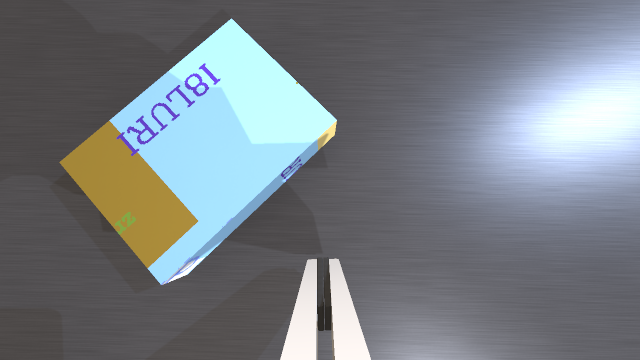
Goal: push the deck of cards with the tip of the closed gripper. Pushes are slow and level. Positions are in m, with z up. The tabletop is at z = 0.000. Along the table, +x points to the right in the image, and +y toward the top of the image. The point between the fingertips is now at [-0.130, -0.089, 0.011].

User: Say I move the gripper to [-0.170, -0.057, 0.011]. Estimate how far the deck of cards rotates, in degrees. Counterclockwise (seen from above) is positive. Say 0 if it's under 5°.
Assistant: -11
